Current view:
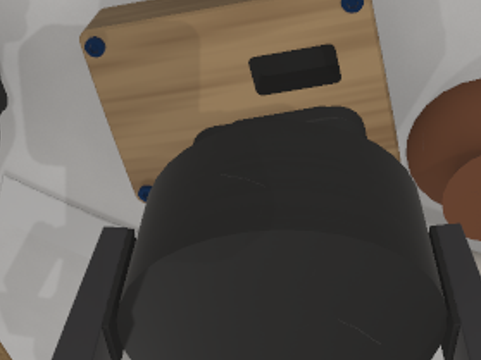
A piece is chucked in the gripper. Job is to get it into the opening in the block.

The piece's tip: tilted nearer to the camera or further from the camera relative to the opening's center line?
nearer

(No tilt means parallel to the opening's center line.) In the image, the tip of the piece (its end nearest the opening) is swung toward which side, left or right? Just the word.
left

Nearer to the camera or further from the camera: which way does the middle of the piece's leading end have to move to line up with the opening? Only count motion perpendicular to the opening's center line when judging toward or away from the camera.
further

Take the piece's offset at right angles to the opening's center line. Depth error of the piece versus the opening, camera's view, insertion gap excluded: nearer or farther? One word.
nearer

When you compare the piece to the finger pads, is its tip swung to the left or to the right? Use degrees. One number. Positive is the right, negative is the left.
0

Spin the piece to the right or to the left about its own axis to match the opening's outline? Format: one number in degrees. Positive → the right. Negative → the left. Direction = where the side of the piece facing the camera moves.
-1

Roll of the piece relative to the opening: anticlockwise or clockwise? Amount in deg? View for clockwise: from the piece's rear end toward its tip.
1° clockwise

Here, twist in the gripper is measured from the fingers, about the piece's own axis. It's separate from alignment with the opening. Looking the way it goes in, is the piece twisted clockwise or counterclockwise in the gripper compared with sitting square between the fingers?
It's twisted counterclockwise in the gripper.

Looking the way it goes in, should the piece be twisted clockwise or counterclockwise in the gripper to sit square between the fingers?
It should be twisted clockwise in the gripper.

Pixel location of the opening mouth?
[295, 70]

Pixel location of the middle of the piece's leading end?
[284, 131]

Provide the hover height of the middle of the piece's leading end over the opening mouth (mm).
40.0

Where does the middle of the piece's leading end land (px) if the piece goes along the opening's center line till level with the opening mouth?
[292, 61]

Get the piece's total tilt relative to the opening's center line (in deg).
4
